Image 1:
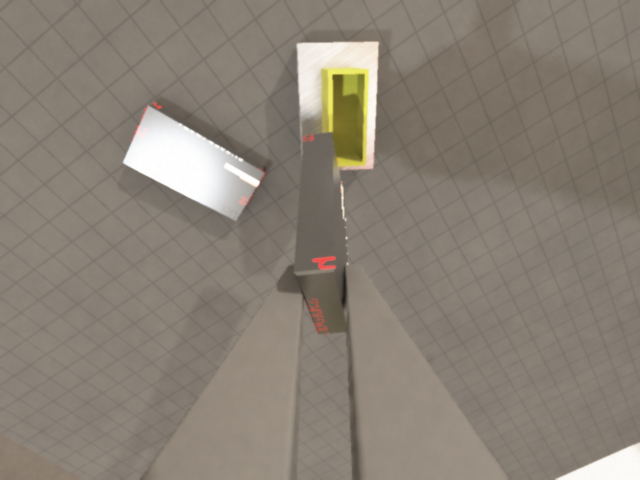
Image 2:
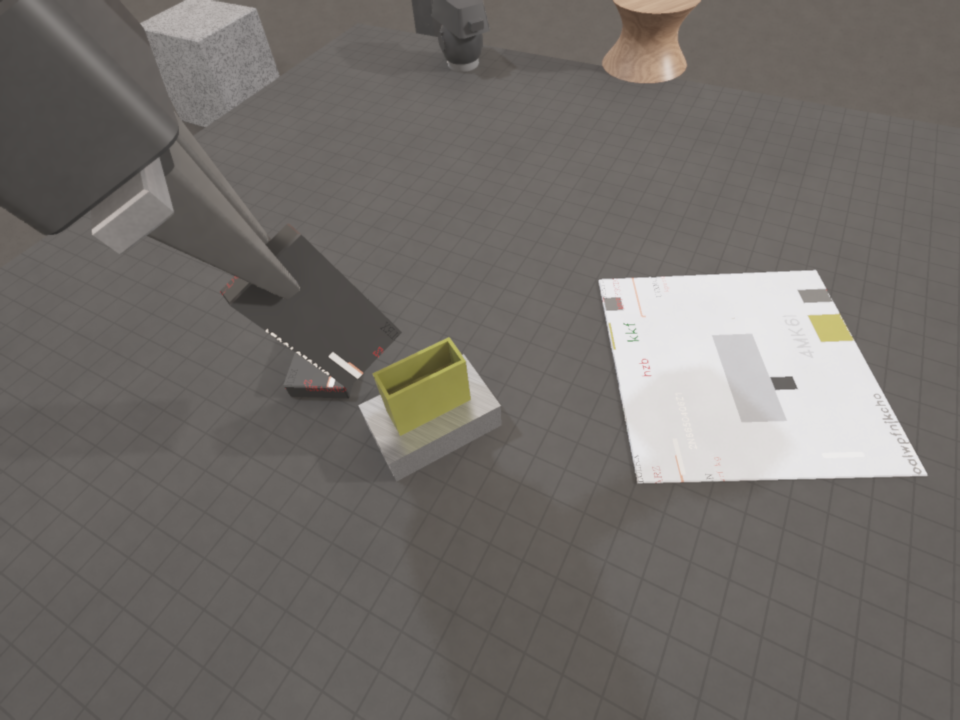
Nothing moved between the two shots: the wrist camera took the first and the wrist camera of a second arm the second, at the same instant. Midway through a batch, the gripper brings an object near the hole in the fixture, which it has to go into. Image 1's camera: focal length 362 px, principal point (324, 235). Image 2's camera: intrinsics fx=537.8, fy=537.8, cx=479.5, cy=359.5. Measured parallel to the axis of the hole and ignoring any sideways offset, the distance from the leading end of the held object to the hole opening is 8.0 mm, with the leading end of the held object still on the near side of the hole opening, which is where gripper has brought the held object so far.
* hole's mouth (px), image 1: (348, 120)
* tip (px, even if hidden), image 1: (325, 168)
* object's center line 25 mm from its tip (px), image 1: (325, 216)
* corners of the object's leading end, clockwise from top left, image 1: (305, 136), (330, 132), (342, 195), (321, 198)
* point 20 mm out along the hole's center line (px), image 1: (358, 130)
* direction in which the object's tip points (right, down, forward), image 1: [0.00, -0.73, 0.68]
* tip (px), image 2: (370, 355)
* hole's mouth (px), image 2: (419, 367)
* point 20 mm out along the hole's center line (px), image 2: (411, 334)
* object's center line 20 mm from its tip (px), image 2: (337, 327)
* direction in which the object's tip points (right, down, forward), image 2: [0.41, 0.47, 0.78]
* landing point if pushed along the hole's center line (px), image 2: (374, 367)
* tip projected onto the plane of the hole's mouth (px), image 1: (323, 162)
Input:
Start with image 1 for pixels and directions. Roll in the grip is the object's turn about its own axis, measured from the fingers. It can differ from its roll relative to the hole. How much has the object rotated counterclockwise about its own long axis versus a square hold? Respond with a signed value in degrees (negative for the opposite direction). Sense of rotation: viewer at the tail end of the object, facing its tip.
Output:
+10
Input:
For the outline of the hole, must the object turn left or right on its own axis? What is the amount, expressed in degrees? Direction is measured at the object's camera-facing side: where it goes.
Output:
10 deg right
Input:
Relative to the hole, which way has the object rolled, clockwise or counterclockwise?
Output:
counterclockwise
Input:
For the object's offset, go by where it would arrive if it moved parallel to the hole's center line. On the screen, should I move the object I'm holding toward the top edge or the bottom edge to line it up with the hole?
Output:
top
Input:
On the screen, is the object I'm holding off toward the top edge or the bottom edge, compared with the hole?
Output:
bottom
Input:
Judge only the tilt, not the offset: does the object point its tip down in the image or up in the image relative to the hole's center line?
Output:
up
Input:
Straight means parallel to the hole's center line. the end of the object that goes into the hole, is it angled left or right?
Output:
right
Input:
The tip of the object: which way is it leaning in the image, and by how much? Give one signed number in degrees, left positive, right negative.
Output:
-5°
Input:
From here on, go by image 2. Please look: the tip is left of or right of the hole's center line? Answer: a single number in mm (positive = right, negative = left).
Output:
-16.6
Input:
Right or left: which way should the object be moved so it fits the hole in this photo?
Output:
right
